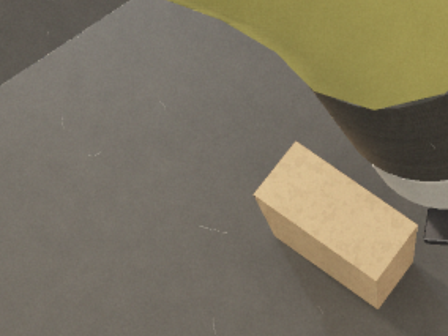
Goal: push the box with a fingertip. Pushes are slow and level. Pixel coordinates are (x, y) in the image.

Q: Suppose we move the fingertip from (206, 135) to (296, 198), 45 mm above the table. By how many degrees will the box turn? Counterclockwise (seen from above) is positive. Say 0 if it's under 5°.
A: 0
